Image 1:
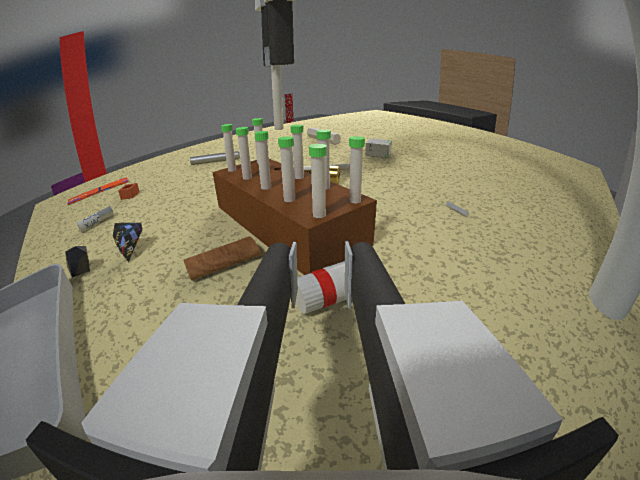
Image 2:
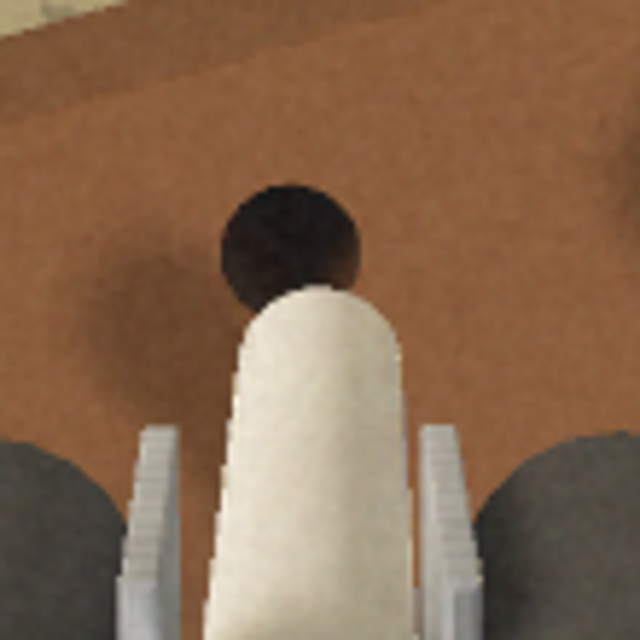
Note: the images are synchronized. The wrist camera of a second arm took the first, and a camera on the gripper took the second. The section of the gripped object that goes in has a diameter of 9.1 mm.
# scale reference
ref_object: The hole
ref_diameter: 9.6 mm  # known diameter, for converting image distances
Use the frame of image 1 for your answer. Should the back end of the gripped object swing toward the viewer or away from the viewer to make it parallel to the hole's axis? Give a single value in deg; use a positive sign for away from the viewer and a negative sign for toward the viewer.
-1

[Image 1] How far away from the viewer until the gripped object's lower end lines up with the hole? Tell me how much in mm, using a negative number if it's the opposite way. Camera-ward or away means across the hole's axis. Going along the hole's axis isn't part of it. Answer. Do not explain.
0.7

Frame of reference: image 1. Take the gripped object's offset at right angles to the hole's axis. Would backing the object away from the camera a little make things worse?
No

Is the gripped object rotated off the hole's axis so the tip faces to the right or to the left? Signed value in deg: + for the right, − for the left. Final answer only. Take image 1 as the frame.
0
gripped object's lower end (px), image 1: (279, 129)
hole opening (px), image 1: (278, 168)
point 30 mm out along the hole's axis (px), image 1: (276, 140)
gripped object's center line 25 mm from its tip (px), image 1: (277, 104)
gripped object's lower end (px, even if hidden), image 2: (320, 363)
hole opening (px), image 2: (290, 253)
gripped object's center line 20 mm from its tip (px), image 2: (316, 460)
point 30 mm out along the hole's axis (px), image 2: (290, 366)
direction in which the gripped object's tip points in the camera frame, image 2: [0.02, -0.26, 0.97]
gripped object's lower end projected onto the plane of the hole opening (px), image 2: (315, 207)
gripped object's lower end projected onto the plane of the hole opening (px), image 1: (281, 168)

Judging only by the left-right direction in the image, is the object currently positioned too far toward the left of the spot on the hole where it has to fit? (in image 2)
No

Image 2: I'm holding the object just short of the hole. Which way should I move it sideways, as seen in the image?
Left.

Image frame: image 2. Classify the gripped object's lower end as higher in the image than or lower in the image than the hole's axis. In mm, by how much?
3.2 mm higher

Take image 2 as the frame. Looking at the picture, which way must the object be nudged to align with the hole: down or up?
Down
